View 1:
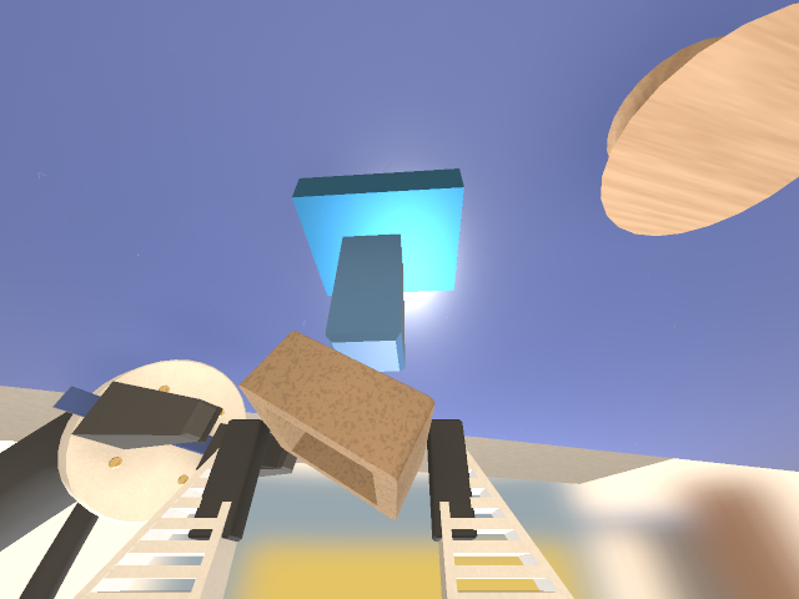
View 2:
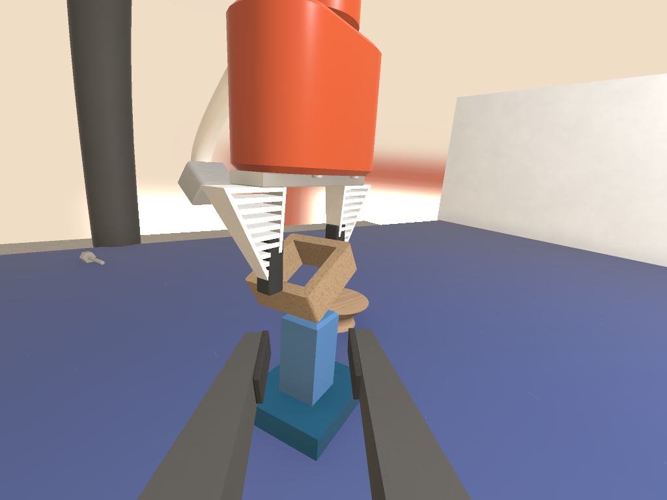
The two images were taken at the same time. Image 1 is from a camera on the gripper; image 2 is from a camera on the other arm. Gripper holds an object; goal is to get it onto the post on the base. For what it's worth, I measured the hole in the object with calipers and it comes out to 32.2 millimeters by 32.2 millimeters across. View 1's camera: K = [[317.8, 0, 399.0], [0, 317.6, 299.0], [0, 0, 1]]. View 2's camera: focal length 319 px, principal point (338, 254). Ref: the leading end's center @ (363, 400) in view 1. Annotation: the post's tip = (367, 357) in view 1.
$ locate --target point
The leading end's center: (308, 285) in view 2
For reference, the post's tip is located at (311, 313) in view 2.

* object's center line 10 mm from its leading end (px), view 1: (344, 428)
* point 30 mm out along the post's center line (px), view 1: (361, 449)
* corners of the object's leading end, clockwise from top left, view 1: (290, 327), (436, 398), (423, 460), (317, 401)
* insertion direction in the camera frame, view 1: [0.00, -0.76, 0.65]
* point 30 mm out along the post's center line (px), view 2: (314, 265)
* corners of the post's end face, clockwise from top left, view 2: (286, 314), (306, 302), (334, 311), (316, 324)
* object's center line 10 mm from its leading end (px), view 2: (303, 273)
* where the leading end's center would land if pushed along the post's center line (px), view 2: (306, 311)
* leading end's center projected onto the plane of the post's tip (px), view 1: (366, 353)
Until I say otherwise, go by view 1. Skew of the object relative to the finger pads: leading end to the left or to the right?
right
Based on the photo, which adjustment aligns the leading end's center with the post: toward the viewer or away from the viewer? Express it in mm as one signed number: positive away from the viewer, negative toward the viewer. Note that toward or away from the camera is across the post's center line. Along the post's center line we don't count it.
3.1
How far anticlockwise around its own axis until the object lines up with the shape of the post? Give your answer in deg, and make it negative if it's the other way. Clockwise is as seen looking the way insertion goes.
4
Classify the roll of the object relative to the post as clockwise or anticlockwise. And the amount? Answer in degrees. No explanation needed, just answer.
4° clockwise
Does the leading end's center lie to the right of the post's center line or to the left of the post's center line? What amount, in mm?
0.6 mm left
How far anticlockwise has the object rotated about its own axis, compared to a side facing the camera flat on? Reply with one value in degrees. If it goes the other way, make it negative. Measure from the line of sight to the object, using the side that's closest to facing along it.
18
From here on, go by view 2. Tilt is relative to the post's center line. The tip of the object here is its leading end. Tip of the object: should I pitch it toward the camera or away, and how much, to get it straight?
Toward, 21°
